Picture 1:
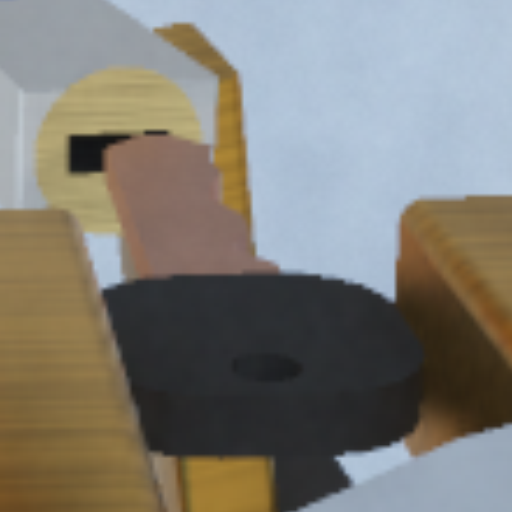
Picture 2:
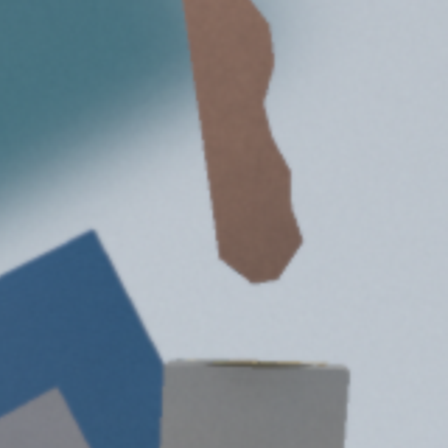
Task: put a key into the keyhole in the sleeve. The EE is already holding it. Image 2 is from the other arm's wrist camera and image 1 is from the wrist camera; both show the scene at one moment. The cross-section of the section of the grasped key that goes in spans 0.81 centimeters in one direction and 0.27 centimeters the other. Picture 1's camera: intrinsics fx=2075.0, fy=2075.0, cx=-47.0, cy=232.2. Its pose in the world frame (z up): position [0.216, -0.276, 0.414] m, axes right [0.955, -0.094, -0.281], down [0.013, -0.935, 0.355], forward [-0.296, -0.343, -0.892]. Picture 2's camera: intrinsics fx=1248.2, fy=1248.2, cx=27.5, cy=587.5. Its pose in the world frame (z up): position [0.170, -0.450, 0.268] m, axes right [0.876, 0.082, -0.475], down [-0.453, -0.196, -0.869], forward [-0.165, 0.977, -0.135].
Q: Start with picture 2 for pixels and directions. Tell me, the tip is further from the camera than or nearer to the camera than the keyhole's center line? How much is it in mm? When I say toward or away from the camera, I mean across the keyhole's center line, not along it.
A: further, 2 mm

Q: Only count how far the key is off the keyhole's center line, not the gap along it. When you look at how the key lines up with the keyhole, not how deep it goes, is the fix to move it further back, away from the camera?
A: No

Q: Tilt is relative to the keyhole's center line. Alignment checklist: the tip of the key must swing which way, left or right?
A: left

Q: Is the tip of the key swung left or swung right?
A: It's swung right.
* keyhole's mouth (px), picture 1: (118,152)
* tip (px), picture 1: (154,152)
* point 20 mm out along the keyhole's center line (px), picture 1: (205,230)
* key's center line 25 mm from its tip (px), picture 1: (204,263)
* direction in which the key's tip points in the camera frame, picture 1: [-0.04, -0.33, 0.94]
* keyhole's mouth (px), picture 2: (257,362)
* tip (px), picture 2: (265,281)
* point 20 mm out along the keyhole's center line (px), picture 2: (270,141)
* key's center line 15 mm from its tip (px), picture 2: (243,119)
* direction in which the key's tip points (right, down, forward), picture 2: [0.17, 0.97, 0.17]
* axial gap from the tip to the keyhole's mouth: 8 mm
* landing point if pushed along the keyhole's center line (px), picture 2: (260,361)
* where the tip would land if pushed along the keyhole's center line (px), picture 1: (123,126)

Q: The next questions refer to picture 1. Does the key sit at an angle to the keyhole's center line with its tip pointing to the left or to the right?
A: right

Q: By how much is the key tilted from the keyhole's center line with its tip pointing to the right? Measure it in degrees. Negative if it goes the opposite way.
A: 11
